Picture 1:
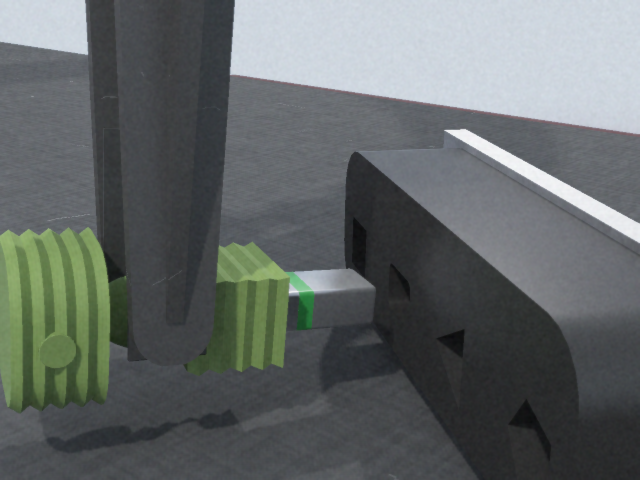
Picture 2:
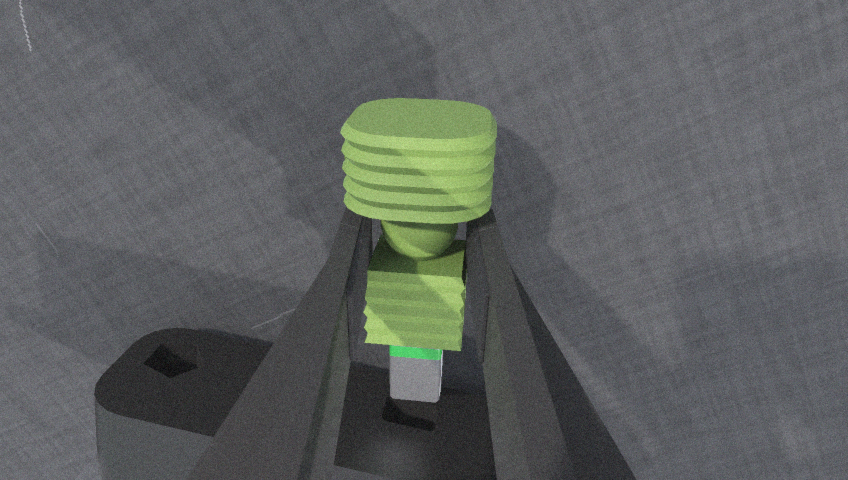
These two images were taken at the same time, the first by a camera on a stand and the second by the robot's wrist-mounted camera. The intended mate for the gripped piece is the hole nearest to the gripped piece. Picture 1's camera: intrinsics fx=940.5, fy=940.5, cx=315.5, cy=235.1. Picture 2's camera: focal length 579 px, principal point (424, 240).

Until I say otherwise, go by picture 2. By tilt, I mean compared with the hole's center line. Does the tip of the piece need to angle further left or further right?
Further left
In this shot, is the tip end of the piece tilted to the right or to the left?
It's tilted to the right.
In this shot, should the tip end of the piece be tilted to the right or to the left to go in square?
It should be tilted to the left.
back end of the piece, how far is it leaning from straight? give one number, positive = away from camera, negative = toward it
-4°
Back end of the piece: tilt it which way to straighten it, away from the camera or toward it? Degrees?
Away from the camera, 4°
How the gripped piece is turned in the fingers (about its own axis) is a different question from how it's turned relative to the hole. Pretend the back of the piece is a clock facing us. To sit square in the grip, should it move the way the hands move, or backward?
It should move backward, 6°.
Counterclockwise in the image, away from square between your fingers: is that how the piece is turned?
No
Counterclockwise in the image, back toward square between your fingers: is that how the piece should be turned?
Yes
